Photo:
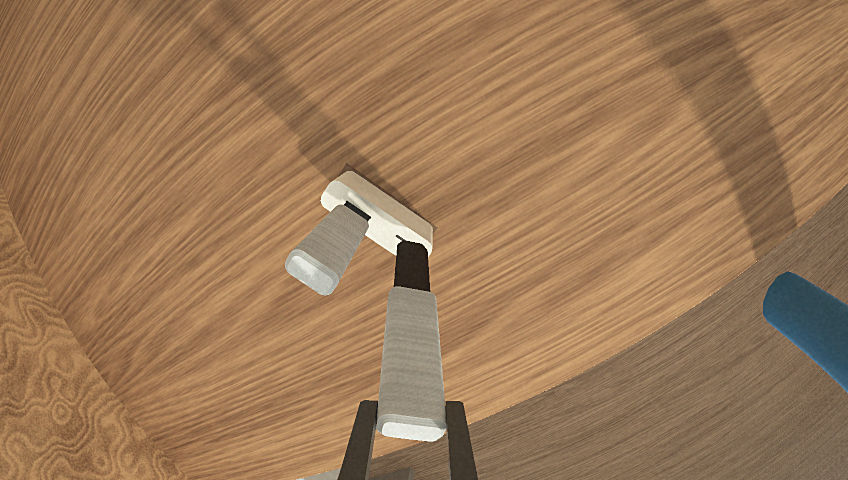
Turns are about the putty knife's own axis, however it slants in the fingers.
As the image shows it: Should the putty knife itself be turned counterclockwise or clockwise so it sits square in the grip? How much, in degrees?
13° counterclockwise

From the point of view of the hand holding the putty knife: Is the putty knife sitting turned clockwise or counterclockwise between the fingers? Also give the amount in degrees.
13° clockwise

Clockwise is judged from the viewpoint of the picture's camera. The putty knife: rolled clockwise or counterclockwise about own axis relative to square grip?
clockwise

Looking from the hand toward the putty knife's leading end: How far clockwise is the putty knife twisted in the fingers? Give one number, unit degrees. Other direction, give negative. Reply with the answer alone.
13
